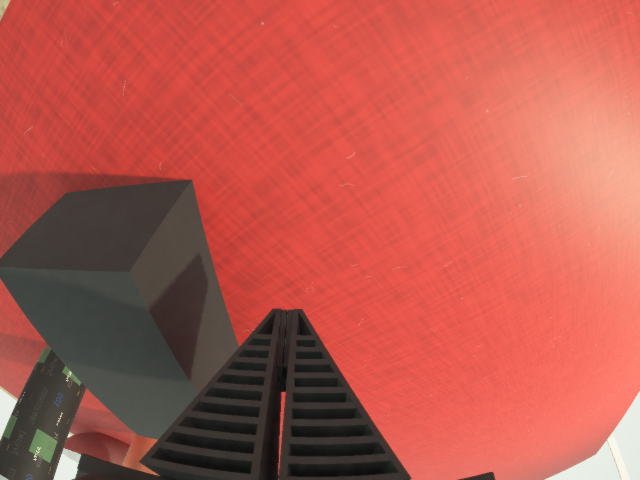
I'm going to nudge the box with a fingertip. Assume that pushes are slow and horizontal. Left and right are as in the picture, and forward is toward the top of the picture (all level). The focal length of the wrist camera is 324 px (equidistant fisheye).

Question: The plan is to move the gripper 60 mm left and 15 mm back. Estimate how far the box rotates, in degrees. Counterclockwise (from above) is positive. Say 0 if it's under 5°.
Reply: 7

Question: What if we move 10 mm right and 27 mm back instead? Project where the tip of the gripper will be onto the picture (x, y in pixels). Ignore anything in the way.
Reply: [315, 363]

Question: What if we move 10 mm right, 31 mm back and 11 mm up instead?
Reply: [315, 388]

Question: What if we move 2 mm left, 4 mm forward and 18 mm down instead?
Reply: [285, 283]

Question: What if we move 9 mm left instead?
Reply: [265, 323]
